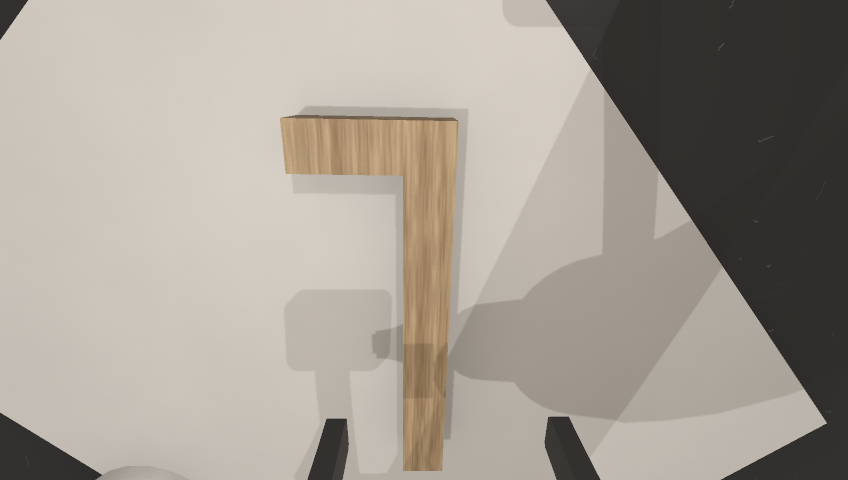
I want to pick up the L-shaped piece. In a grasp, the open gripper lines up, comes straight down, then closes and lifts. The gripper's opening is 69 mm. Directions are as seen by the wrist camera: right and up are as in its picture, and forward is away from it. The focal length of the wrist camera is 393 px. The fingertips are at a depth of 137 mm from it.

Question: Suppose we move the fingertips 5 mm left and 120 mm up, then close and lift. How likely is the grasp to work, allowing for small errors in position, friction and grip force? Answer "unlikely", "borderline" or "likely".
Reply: unlikely
